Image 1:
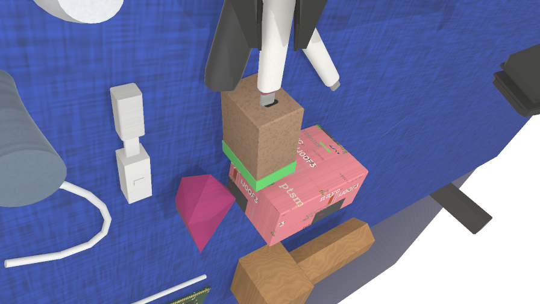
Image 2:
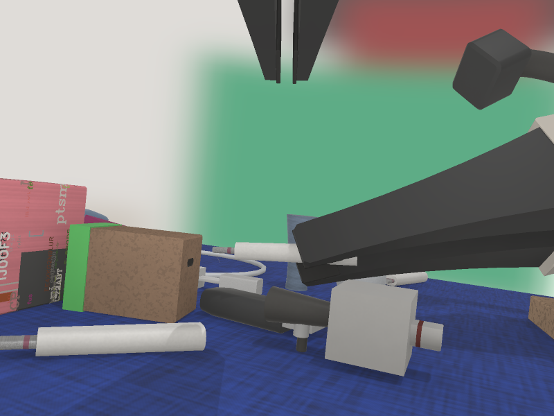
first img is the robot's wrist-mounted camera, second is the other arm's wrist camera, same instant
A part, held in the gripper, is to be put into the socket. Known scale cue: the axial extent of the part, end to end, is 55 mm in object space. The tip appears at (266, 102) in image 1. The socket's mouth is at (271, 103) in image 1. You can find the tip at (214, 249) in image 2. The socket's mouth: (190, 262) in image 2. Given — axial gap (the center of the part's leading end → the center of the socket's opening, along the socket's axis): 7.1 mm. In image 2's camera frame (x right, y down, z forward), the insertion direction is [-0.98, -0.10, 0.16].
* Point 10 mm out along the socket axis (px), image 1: (272, 84)
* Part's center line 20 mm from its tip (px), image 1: (271, 63)
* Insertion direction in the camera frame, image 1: [-0.06, 0.65, 0.76]
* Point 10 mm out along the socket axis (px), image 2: (215, 265)
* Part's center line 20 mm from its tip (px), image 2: (264, 251)
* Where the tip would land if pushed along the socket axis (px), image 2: (197, 247)
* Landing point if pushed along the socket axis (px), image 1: (265, 115)

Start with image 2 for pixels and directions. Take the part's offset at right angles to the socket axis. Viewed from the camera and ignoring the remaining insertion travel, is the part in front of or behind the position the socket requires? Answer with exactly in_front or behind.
behind

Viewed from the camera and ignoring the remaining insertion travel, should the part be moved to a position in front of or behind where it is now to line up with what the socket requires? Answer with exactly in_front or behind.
in_front

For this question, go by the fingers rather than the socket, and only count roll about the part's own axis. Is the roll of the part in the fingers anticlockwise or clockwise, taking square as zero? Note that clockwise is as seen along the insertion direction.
Anticlockwise

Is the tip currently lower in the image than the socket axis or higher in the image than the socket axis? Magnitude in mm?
5.9 mm higher

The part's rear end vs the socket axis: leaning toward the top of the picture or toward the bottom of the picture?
Up

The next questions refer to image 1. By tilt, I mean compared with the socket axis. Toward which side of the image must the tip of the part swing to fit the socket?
Right

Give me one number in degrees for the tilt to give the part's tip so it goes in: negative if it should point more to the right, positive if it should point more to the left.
-2°
